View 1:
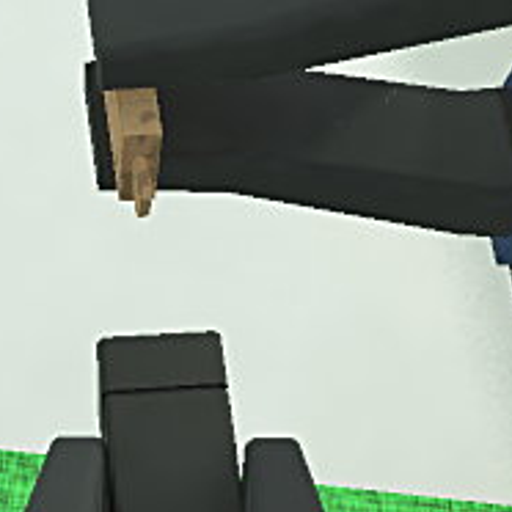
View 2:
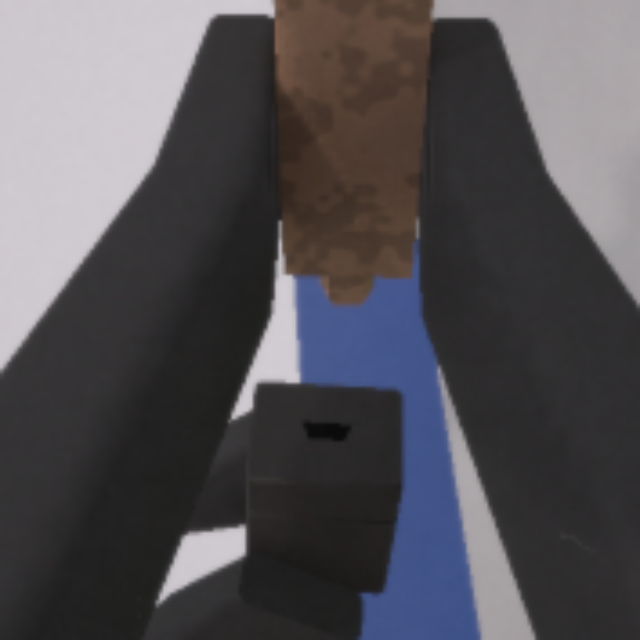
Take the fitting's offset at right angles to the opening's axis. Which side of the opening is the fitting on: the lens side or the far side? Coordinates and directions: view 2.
the lens side

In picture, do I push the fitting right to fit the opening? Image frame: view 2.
No

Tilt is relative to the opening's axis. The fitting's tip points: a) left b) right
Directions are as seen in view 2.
b

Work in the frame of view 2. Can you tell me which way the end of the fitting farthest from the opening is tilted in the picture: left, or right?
Left

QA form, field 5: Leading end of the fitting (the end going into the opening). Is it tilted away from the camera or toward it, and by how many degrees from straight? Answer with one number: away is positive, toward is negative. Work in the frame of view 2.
-1.6°

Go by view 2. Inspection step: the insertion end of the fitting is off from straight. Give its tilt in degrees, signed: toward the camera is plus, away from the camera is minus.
1.6°

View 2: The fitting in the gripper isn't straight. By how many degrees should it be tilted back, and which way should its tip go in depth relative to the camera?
1.6°, tip away from the camera
